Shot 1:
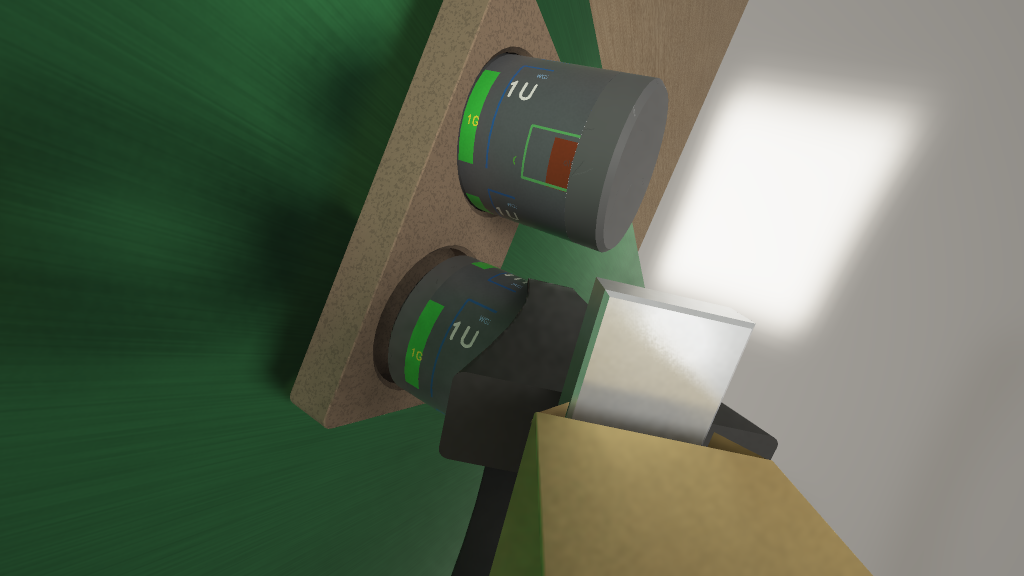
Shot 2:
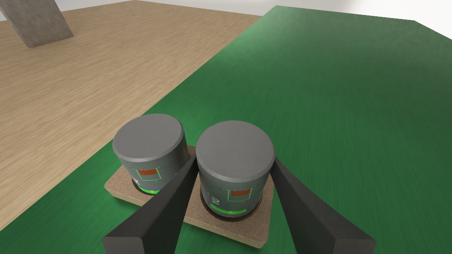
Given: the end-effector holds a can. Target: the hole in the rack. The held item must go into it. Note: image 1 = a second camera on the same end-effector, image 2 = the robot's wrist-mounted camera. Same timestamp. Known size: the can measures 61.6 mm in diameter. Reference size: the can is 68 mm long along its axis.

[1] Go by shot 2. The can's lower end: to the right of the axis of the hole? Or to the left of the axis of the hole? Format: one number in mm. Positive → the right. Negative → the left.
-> 0

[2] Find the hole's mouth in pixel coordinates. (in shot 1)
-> (435, 319)

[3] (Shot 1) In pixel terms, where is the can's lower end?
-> (440, 322)

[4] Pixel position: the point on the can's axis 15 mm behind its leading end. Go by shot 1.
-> (468, 336)

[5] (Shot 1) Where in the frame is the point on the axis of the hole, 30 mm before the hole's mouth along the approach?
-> (492, 348)

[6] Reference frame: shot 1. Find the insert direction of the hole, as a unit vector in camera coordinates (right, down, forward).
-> [-0.85, -0.37, 0.37]

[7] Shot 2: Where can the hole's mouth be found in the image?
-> (231, 188)

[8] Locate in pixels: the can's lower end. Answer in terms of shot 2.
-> (231, 187)

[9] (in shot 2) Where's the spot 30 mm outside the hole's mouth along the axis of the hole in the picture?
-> (232, 173)

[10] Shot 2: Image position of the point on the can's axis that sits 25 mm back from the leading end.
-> (232, 174)

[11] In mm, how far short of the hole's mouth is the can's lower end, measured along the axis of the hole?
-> 3 mm

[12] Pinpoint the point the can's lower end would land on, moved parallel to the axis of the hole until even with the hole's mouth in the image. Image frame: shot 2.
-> (231, 188)

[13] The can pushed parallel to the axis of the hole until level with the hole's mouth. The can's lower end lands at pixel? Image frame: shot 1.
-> (434, 319)
